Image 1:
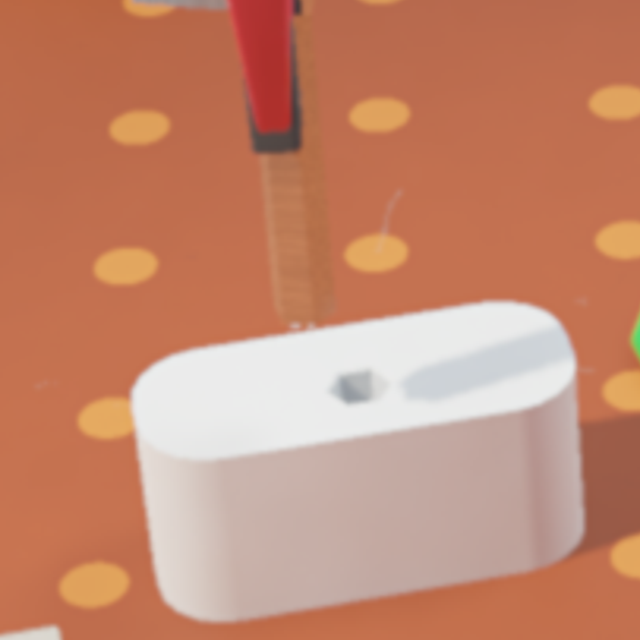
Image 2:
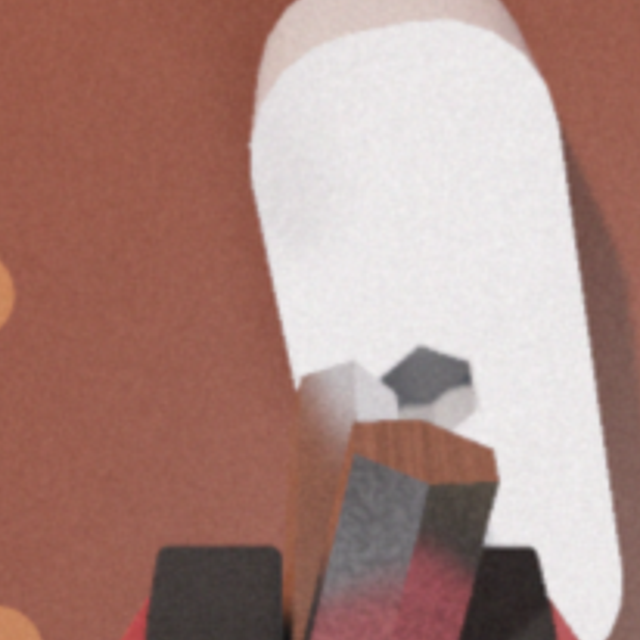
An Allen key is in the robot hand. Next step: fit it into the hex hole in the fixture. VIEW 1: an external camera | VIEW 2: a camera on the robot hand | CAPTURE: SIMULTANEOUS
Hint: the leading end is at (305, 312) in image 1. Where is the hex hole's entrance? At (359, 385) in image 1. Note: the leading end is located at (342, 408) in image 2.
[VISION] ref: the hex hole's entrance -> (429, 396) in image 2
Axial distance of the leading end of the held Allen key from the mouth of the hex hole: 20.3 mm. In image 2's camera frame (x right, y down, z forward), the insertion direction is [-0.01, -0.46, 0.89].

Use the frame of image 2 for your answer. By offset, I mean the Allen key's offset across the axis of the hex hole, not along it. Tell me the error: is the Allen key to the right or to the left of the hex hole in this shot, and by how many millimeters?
To the left, 8 millimeters

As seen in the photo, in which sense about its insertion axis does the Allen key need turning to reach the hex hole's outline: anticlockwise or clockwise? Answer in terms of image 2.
anticlockwise

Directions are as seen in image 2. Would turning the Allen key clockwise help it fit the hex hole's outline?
No.

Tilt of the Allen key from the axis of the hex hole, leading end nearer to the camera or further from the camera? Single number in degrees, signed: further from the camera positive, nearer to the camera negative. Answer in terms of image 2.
-1

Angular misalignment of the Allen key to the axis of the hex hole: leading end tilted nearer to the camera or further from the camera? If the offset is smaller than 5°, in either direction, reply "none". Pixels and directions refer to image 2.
none

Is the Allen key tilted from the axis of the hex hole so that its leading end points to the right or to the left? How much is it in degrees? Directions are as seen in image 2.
0°

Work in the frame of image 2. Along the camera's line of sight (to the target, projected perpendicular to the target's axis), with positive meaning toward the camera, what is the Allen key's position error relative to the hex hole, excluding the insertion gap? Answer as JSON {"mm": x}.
{"mm": 7}

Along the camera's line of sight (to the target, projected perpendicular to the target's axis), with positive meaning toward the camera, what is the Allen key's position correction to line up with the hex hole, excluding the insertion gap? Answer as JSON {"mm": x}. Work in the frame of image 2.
{"mm": -7}

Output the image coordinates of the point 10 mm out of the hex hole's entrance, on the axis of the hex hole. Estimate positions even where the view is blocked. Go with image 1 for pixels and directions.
(354, 332)

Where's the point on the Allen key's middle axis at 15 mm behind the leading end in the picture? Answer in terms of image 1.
(298, 229)

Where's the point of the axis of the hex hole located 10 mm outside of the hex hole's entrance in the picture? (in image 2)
(434, 434)

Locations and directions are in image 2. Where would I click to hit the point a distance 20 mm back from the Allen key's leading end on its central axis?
(344, 504)

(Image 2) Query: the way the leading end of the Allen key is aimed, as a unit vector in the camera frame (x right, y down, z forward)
[-0.01, -0.47, 0.88]

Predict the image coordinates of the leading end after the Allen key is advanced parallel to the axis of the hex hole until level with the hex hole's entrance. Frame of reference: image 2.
(339, 332)

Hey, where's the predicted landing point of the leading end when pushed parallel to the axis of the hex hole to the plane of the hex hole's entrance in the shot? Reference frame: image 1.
(317, 421)
